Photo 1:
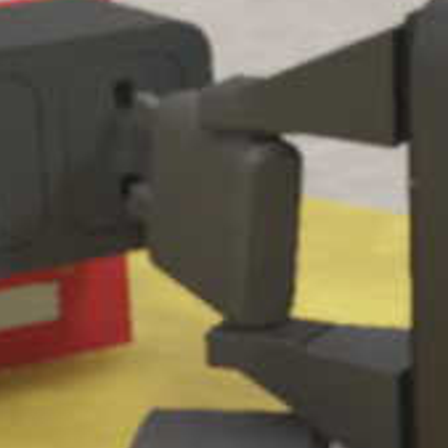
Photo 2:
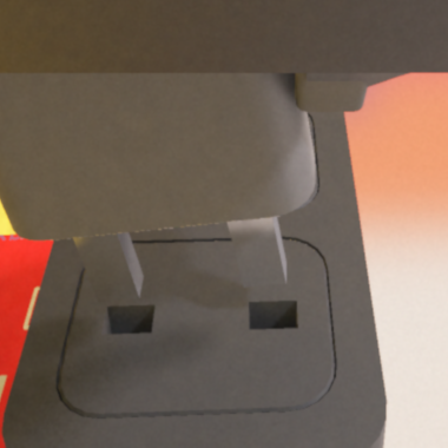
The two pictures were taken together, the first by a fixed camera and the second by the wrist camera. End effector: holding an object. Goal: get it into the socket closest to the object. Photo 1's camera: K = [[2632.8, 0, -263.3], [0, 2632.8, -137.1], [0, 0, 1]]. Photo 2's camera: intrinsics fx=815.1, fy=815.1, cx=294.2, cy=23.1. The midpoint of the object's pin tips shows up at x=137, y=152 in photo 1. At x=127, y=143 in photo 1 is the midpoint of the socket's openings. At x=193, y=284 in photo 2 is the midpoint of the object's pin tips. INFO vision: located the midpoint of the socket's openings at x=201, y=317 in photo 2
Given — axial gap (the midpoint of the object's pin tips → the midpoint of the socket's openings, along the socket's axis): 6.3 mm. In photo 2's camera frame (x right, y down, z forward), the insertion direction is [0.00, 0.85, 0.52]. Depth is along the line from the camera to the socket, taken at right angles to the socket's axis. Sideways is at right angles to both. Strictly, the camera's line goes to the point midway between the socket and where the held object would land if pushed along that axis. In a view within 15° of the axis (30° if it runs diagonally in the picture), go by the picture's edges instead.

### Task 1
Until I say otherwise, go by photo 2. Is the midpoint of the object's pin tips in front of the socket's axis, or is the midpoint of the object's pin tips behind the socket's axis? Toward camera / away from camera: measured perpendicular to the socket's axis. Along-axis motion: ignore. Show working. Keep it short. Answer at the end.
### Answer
Photo 2: tip at x=193, y=284, socket at x=201, y=317
Photo 1: tip at x=137, y=152, socket at x=127, y=143
Let g be the gap along the axis, d the offset away from photo 2's camera, and s the offset to the right in photo 2
s ≈ -0.7 mm
In photo 2 it looks 4.8 mm out along the axis: 0.63 g + 0.77 d = 4.8
In photo 1 it looks 2.8 mm out along the axis: 0.52 g - 0.7 d - 0.49 s = 2.8
Solving: g = 6.2 mm, d = 1.1 mm
So: Behind
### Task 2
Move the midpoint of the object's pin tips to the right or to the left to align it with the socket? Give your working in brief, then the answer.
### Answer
Tip at x=193, y=284, socket at x=201, y=317
Gap along the axis ≈ 6.3 mm
Pushed straight in, it lands at x=196, y=312
Its miss has a component of 4.6 px to the left
Scale that way ≈ 6.6 px/mm
Offset = 4.6 / 6.6 = 0.7 mm
So: Right
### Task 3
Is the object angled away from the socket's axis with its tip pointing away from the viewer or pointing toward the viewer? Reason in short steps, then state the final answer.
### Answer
Tip at x=193, y=284
30 mm back along its center line: x=146, y=127
If it were straight, that would be at x=178, y=126
The difference has a component of 4.0 px away from the viewer
At about 4.74 px/mm, that's 4.0 / 4.74 = 0.8 mm
Its rear end leans asin(0.8 / 30) = 2° that way, so its tip points toward the viewer
So: Toward
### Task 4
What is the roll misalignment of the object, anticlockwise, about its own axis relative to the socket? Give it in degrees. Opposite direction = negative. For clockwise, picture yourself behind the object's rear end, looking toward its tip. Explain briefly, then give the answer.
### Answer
Across its tip, its midline runs from x=101, y=293 to x=286, y=275
Matched to the socket, that would run from x=100, y=296 to x=286, y=272
So it's rolled about 2° clockwise
So: -2
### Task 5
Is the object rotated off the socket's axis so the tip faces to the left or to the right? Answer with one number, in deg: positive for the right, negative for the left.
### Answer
+8
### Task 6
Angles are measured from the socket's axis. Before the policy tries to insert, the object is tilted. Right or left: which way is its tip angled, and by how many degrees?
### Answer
Right, 8 degrees
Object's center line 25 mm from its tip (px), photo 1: x=193, y=189
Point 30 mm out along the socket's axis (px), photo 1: x=194, y=168
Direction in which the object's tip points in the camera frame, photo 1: [-0.35, -0.22, 0.91]
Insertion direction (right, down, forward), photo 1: [-0.35, -0.08, 0.93]
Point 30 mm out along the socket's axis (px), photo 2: x=187, y=167
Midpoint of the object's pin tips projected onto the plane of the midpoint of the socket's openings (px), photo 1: x=124, y=147
